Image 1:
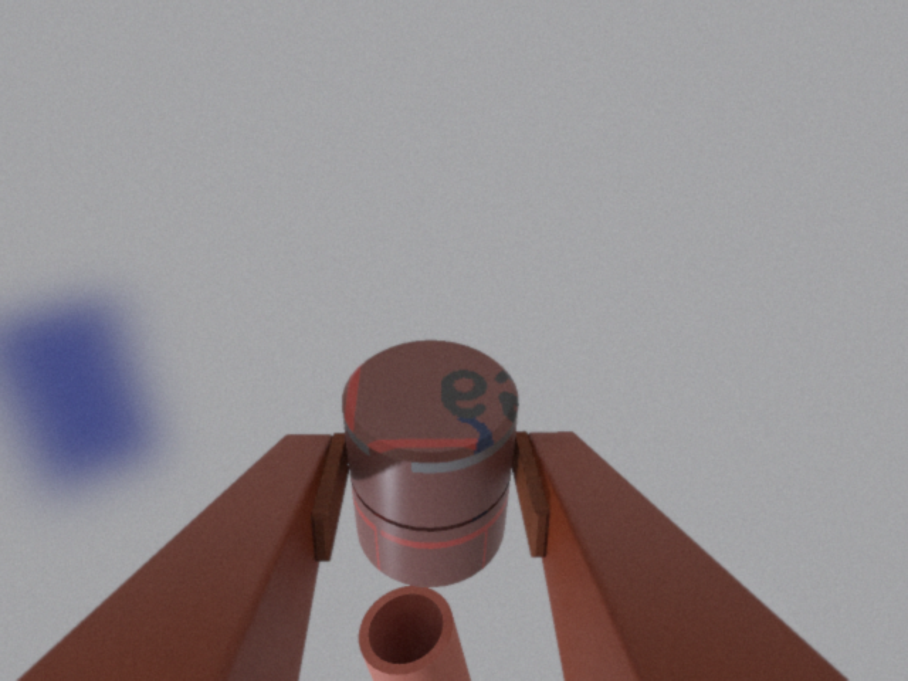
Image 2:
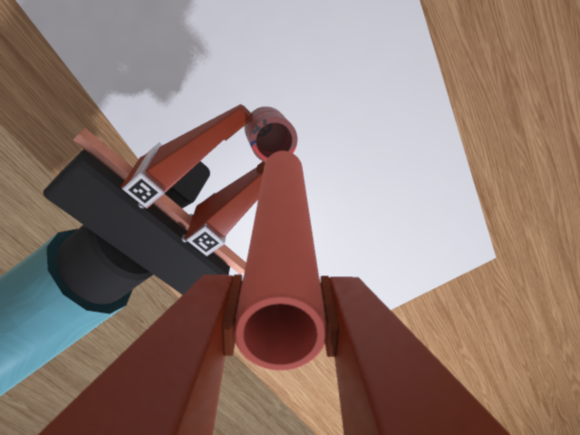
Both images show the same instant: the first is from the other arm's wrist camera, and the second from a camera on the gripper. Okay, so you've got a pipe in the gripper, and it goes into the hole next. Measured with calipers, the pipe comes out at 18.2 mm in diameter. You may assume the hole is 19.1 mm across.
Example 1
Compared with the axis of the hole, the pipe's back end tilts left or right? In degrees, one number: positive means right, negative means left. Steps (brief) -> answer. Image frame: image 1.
Tip at [405, 627]
10 mm back along its center line: [416, 657]
If it were straight, that would be at [407, 653]
The difference has a component of 9.2 px right
At about 5.11 px/mm, that's 9.2 / 5.11 = 1.8 mm
Its back end leans asin(1.8 / 10) = 10° that way, so its tip points left
Final answer: 10
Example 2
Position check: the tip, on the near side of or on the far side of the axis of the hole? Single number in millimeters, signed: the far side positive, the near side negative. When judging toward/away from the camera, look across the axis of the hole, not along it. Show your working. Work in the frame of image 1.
Image 1: tip at [405, 627], hole at [431, 519]
Image 2: tip at [283, 169], hole at [274, 140]
Let g be the gap along the axis, d the offset away from image 1's camera, and s the offset to the right in image 1
s ≈ -5.0 mm
In image 1 it looks 19.4 mm out along the axis: 0.59 g - 0.81 d - 0.03 s = 19.4
In image 2 it looks -4.0 mm across the axis (right is positive): 0.99 d - 0.11 s = -4.0
Solving: g = 26.3 mm, d = -4.6 mm
Final answer: -4.6
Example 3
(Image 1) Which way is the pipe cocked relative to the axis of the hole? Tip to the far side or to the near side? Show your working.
Tip at [405, 627]
10 mm back along its center line: [416, 657]
If it were straight, that would be at [407, 653]
The difference has a component of 5.6 px to the near side
At about 5.11 px/mm, that's 5.6 / 5.11 = 1.1 mm
Its back end leans asin(1.1 / 10) = 6° that way, so its tip points to the far side
Final answer: Far side
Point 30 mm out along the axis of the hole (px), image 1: [431, 612]
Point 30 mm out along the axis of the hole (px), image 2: [285, 158]
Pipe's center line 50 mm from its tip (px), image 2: [282, 206]
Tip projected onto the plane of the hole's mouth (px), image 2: [273, 153]
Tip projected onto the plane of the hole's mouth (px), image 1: [401, 544]
